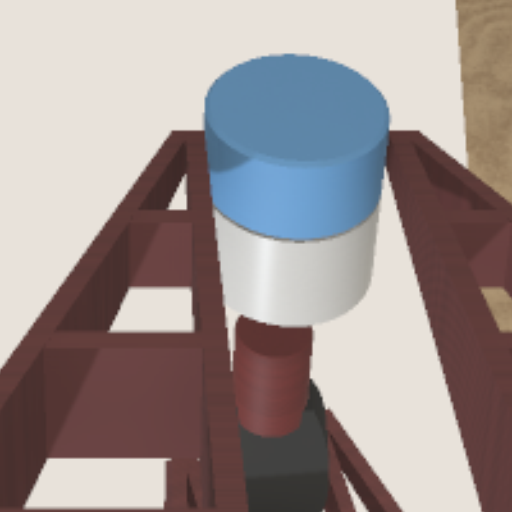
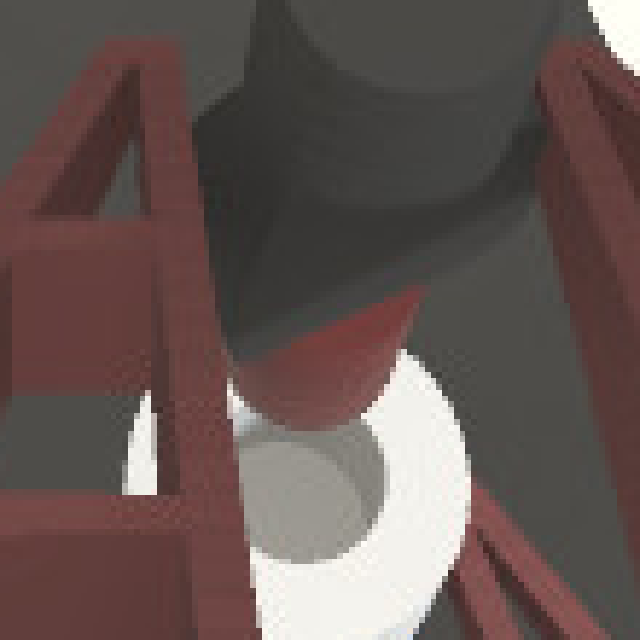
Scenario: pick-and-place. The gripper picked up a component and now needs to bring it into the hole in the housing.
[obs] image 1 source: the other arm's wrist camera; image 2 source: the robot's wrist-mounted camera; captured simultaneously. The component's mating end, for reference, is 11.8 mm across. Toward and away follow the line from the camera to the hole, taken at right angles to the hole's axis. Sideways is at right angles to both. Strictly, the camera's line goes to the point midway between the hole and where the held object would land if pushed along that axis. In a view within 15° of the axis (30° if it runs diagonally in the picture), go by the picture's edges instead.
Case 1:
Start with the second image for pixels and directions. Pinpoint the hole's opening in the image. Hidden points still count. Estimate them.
(298, 474)

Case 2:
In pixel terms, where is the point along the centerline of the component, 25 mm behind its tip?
(344, 212)

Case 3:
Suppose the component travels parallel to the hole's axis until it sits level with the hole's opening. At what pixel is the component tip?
(282, 419)

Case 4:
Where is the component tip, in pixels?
(305, 344)

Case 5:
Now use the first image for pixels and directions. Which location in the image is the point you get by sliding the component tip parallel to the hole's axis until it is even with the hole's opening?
(279, 242)

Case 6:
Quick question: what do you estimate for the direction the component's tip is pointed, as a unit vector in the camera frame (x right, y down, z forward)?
[0.00, -0.86, -0.51]

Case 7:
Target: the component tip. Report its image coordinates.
(274, 328)

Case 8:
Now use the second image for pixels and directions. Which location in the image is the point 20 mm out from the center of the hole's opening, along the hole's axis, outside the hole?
(326, 389)

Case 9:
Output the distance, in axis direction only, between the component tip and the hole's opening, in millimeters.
17.2

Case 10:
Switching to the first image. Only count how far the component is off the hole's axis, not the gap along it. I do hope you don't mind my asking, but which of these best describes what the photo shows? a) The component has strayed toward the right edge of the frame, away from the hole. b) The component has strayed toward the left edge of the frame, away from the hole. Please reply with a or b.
b

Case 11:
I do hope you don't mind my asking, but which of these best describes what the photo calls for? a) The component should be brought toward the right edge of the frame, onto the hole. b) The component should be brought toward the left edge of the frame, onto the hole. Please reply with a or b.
a

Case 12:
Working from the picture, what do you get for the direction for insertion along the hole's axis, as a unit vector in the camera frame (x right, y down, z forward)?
[0.00, -0.86, -0.51]

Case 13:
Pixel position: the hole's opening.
(285, 262)

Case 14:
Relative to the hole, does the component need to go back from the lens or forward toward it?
Forward toward the lens, 3.8 mm.

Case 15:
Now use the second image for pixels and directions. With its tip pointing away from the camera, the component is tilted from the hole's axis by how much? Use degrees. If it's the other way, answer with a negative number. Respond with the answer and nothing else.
0
